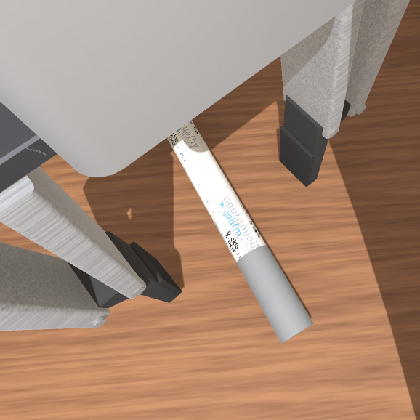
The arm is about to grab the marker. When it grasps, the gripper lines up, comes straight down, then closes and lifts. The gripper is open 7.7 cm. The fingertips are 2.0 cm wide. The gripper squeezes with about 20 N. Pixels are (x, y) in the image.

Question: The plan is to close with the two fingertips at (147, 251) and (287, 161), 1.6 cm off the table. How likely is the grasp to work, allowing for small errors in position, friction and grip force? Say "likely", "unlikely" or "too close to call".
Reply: unlikely
